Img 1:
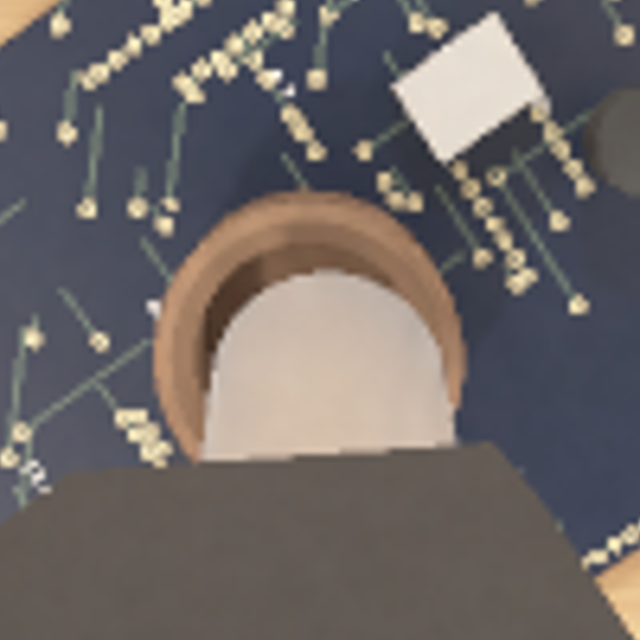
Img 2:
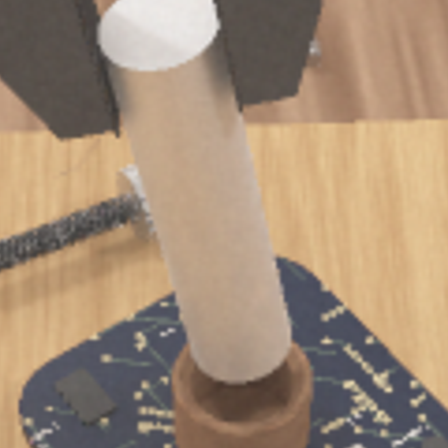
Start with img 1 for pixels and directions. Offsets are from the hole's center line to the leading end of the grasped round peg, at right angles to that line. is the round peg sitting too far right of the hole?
yes

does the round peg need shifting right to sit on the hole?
no

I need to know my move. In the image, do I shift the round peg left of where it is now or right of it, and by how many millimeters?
Left of it, 1.5 mm

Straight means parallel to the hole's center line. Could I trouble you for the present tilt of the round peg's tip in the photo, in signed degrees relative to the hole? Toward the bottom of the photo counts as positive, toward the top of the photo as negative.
-10°

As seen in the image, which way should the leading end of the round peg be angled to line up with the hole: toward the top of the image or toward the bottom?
bottom

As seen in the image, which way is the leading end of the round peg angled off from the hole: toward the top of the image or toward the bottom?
top
